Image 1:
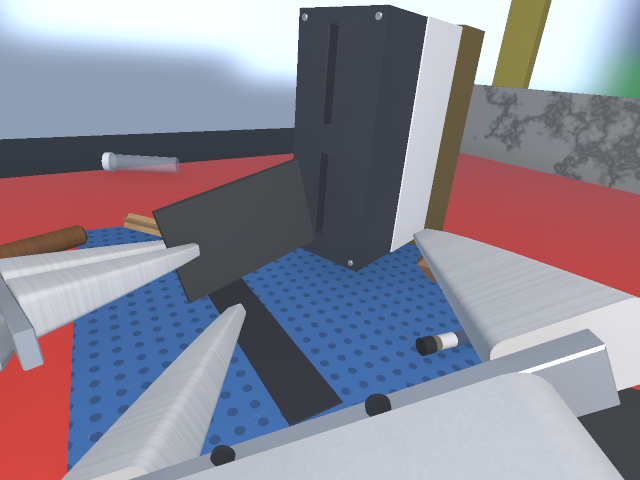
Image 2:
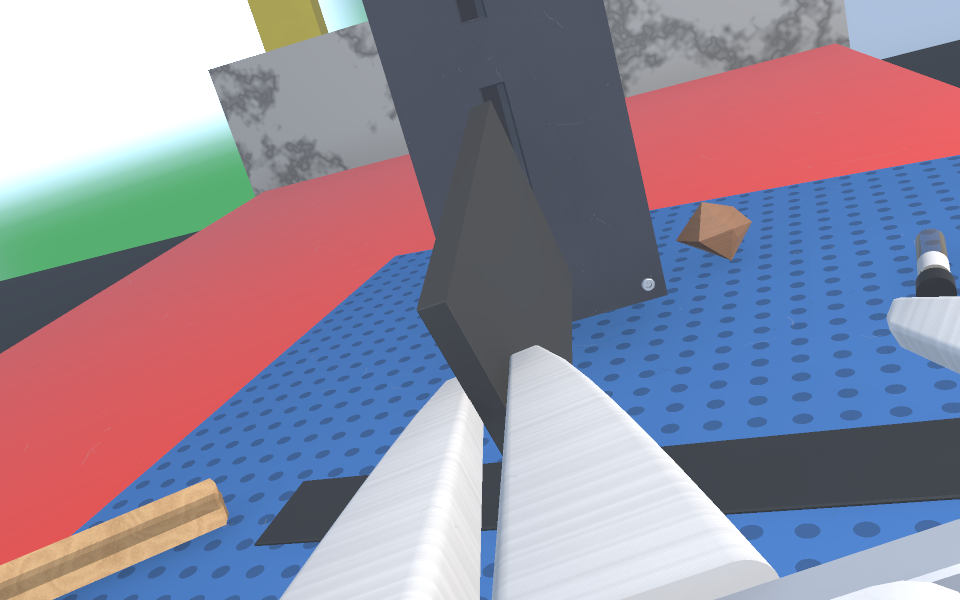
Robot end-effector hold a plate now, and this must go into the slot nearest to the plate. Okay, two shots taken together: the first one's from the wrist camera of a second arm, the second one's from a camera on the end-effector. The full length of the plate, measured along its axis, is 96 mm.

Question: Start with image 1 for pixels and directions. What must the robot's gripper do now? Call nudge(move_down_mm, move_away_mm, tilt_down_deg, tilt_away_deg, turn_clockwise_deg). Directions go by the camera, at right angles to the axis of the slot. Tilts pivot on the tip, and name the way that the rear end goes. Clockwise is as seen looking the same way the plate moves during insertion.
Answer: nudge(0.0, 0.0, -6, -17, 9)
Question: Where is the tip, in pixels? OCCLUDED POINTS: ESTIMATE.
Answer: [304, 200]
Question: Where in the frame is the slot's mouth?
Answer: [321, 195]
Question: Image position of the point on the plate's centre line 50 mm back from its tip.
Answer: [241, 228]
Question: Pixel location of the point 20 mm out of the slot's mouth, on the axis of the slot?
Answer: [302, 201]
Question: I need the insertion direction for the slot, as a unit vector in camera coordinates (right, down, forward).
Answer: [0.64, -0.27, 0.72]
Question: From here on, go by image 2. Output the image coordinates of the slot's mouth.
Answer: [518, 185]
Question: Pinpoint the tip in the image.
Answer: [524, 196]
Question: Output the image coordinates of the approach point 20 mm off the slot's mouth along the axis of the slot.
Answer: [525, 198]
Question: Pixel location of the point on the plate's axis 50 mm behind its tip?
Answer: [514, 293]
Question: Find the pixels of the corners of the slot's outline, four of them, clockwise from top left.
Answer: [480, 90], [503, 83], [553, 273], [532, 279]
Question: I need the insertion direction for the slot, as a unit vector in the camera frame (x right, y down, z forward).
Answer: [-0.05, -0.31, 0.95]
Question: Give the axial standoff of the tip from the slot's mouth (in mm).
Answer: 18.1 mm
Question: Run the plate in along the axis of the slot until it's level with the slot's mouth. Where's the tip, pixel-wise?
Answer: [518, 185]
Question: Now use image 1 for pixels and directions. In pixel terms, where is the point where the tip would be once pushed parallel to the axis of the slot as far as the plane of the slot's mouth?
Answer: [321, 195]
